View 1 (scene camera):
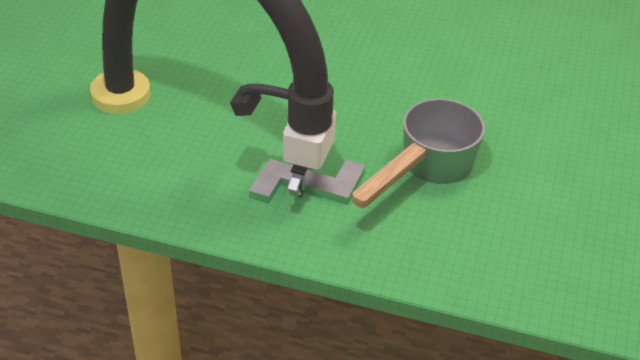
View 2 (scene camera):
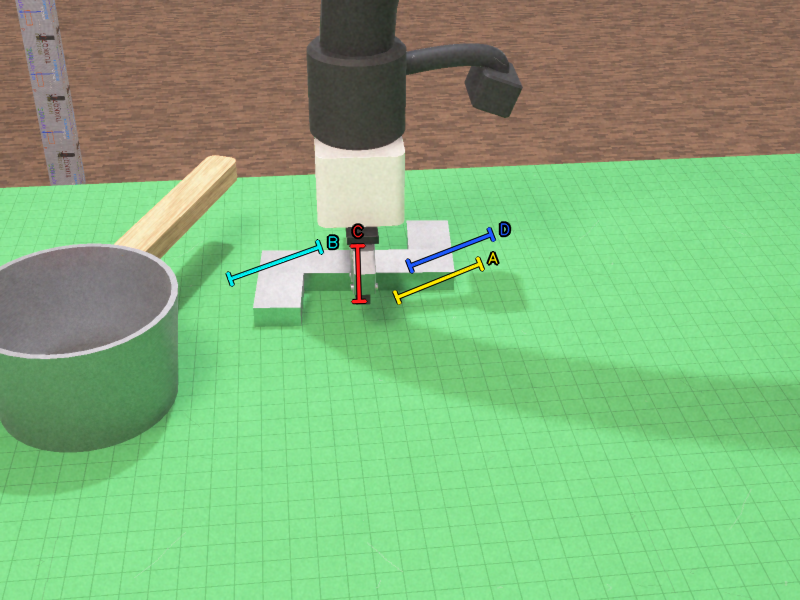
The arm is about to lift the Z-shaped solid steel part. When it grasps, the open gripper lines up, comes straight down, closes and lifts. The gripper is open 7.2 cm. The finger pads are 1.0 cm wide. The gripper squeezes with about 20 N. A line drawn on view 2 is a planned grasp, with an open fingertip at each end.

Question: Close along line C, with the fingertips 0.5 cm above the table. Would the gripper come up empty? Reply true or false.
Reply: false
